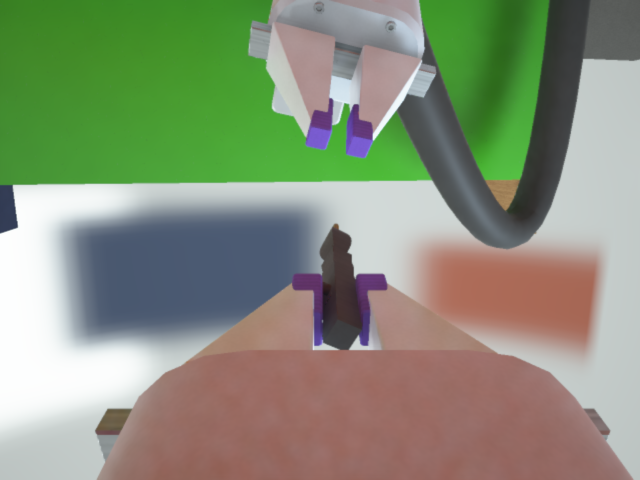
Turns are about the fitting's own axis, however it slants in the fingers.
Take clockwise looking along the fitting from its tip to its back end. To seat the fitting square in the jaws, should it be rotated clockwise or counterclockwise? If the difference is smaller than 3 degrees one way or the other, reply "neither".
Clockwise
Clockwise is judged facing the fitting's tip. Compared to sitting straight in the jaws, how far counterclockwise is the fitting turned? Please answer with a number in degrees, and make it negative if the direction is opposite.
27.0
